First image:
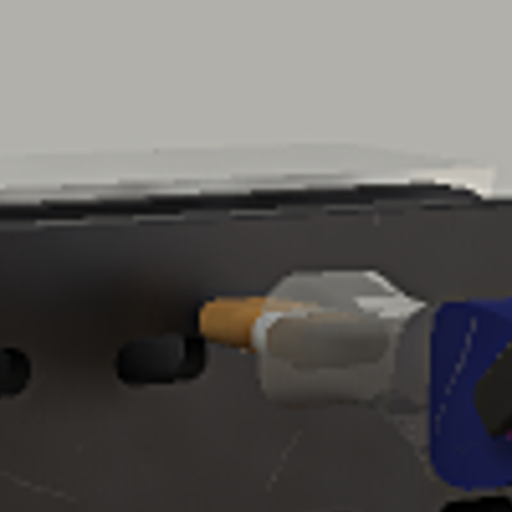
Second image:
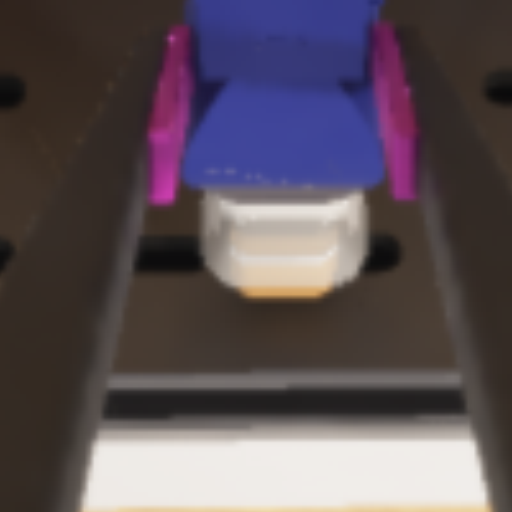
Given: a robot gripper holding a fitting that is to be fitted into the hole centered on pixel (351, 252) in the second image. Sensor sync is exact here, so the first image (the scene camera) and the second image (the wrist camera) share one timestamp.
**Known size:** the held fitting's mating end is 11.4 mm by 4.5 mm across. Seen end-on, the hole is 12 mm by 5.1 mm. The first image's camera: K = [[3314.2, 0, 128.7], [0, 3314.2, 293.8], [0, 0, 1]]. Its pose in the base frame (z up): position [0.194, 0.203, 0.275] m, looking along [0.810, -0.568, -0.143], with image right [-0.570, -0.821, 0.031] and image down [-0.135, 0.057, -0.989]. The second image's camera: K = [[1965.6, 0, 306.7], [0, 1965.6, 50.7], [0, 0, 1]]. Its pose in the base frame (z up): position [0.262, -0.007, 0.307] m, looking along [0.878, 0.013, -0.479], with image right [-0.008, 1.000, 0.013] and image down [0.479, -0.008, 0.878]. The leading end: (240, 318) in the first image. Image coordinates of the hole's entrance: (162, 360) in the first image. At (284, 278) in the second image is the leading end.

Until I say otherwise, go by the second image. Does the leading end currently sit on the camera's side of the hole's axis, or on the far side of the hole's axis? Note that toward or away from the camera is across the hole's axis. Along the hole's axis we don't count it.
camera's side
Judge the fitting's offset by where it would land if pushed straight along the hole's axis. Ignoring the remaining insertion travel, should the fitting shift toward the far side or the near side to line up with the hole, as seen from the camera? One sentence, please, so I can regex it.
It should shift toward the far side.
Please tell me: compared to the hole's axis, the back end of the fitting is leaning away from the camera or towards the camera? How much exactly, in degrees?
0°
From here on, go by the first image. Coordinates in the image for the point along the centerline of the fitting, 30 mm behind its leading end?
(421, 361)
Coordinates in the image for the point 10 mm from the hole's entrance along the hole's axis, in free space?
(218, 374)
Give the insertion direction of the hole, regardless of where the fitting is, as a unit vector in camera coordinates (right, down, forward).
[-0.57, -0.14, 0.81]
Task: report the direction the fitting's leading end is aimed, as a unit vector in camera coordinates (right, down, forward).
[-0.57, -0.14, 0.81]
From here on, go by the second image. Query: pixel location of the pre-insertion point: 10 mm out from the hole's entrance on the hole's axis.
(353, 218)
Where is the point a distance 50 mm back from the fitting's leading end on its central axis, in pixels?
(282, 74)
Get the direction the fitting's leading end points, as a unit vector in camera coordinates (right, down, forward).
[-0.01, 0.48, 0.88]
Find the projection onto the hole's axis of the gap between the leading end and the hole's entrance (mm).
3 mm
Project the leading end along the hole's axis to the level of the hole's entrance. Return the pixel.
(284, 288)
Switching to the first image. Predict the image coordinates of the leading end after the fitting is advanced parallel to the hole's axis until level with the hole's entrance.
(223, 314)
